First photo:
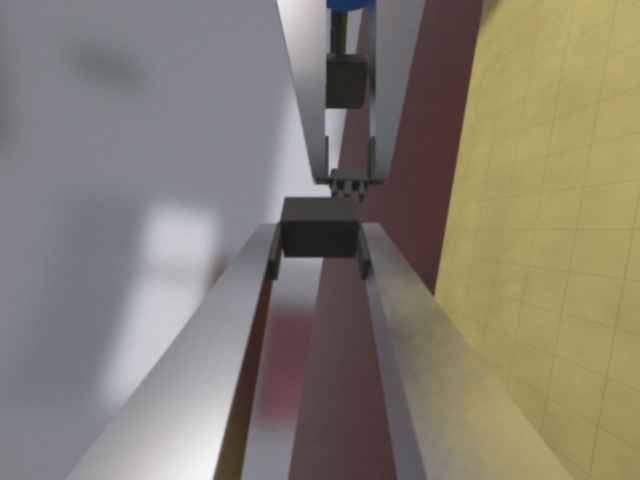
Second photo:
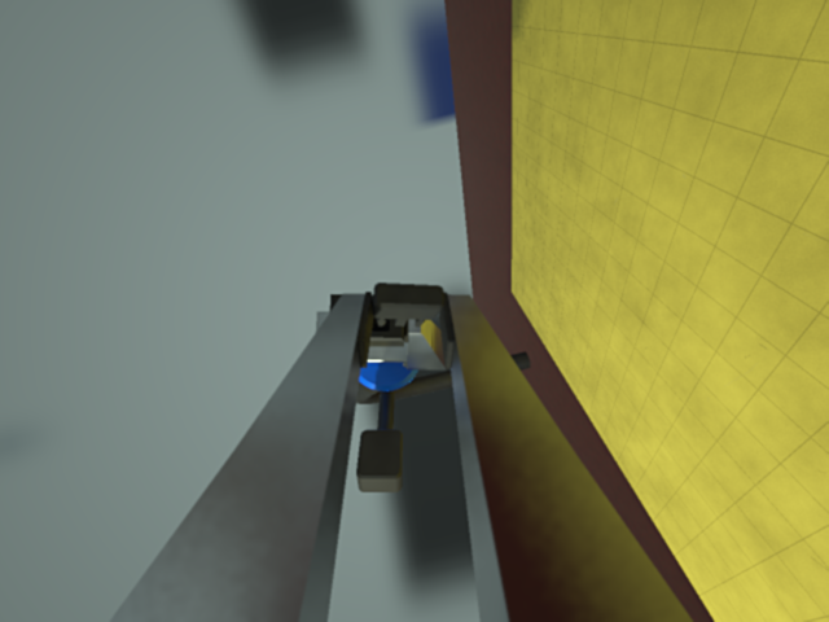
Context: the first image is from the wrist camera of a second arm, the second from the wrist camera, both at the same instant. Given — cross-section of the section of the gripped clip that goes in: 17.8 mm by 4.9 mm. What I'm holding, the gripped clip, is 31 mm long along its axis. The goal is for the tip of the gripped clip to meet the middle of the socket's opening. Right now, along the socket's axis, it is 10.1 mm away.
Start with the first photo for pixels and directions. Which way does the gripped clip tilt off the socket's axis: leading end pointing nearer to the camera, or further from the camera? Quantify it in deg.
nearer, 4°
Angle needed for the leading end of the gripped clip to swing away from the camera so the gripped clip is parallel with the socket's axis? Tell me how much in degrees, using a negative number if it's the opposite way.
4
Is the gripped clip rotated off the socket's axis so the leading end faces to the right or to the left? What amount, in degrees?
left, 6°
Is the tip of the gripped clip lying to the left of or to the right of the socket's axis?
right
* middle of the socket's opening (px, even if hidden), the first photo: (320, 208)
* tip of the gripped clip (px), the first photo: (347, 197)
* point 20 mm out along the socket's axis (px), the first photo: (320, 188)
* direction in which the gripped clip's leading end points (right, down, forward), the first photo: [-0.12, 0.57, -0.81]
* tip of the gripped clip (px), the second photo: (399, 320)
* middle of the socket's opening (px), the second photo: (367, 324)
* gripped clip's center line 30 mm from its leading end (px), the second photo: (409, 296)
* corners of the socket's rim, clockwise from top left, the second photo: (345, 317), (390, 318), (389, 331), (345, 331)
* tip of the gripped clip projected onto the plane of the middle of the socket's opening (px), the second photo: (399, 325)
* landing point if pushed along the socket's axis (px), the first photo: (349, 208)
